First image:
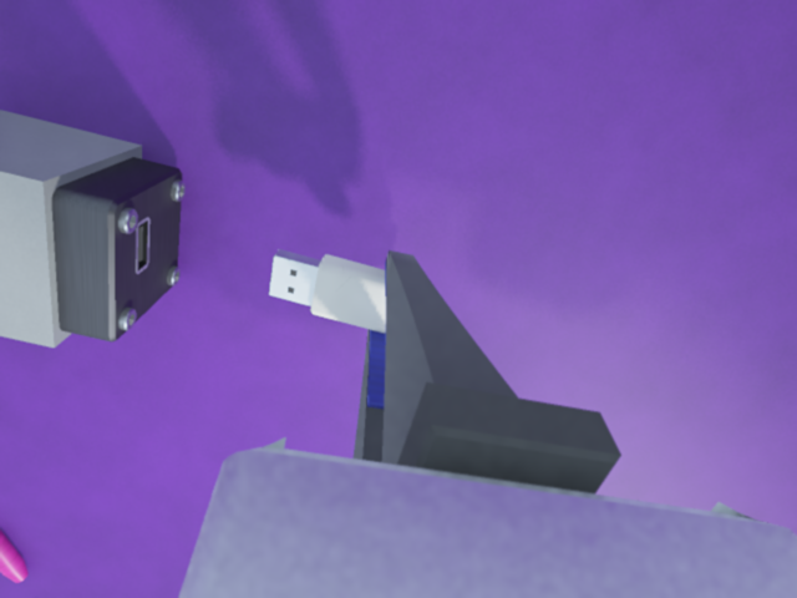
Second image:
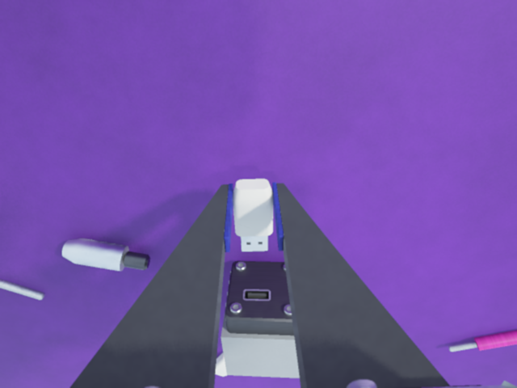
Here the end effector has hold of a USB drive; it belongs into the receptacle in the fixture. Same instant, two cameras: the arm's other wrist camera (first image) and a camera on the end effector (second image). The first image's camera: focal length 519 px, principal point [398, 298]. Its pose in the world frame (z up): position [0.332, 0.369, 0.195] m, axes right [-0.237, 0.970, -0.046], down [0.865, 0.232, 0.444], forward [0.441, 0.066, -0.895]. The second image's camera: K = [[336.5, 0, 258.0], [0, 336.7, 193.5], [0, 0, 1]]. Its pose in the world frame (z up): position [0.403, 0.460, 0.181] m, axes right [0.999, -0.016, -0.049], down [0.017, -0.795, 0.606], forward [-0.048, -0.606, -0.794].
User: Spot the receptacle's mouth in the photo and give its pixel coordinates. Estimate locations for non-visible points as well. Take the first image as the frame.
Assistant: [142, 245]
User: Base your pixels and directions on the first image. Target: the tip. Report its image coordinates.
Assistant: [273, 272]
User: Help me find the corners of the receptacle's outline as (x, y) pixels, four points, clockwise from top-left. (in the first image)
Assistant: [138, 225], [148, 219], [147, 264], [137, 272]
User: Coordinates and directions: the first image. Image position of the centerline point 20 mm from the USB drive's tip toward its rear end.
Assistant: [347, 291]
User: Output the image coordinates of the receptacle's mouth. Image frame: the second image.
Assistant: [256, 294]
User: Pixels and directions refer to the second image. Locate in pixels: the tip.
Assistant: [254, 247]
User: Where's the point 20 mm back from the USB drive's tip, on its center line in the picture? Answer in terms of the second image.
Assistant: [253, 217]
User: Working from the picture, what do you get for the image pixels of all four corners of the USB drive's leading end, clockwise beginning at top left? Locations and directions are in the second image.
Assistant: [241, 244], [267, 243], [267, 251], [241, 251]
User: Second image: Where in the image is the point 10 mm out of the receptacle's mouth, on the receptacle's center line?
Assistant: [256, 282]
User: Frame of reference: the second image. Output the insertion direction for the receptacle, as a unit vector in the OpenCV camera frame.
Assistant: [0.02, 0.80, 0.61]
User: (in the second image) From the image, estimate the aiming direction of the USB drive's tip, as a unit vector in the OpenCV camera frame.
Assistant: [0.02, 0.76, 0.65]
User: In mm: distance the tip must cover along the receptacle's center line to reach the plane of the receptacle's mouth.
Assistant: 34 mm
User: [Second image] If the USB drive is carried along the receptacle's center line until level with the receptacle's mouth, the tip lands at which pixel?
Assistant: [256, 291]
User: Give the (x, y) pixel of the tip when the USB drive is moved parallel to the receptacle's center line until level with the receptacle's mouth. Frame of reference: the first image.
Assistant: [146, 241]
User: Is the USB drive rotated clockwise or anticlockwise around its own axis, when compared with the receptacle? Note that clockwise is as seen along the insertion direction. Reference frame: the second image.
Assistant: anticlockwise
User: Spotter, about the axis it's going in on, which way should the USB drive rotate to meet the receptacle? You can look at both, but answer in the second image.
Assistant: Clockwise
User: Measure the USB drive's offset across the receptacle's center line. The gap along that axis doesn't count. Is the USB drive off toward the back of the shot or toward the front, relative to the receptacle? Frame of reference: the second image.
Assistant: Toward the back
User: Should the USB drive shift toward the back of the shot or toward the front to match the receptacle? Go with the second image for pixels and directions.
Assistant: Toward the front
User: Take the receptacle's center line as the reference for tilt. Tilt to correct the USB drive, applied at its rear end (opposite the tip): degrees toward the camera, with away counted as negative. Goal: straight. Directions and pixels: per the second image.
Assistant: -3.5°
